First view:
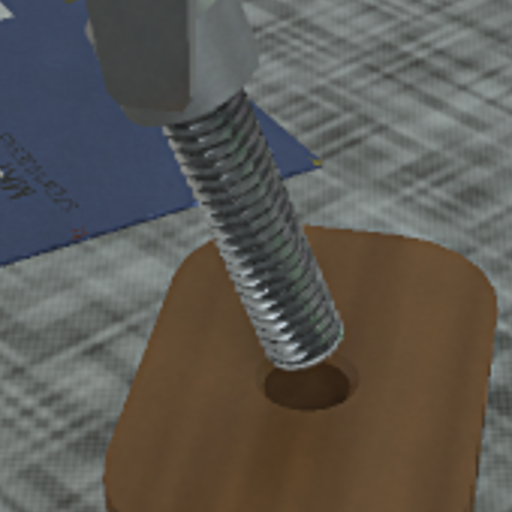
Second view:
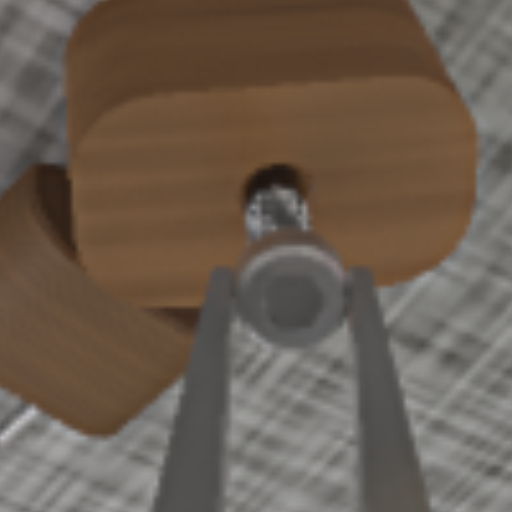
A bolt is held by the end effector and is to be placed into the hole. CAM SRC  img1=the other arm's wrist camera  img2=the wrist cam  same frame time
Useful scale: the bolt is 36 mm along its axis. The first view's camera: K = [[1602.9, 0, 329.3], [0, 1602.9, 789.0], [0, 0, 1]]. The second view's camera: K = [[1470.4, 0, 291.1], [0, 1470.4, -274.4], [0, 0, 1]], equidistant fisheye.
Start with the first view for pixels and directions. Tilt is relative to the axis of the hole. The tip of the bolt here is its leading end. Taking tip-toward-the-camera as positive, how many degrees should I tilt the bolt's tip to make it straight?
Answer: 2.6 degrees
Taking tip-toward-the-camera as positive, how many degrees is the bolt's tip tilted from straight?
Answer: -2.6 degrees
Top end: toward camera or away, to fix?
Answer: away
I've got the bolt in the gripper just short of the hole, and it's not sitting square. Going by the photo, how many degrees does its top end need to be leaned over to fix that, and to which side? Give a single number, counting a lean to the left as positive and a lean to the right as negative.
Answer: -20.5°
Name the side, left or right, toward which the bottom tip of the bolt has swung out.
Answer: right
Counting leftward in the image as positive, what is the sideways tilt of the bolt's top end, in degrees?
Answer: 20.5°
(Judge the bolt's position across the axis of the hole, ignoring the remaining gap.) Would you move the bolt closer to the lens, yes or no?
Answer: No
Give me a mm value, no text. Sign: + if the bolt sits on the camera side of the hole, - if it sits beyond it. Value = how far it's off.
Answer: 1.0
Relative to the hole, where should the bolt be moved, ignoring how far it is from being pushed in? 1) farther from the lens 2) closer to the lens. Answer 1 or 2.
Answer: 1
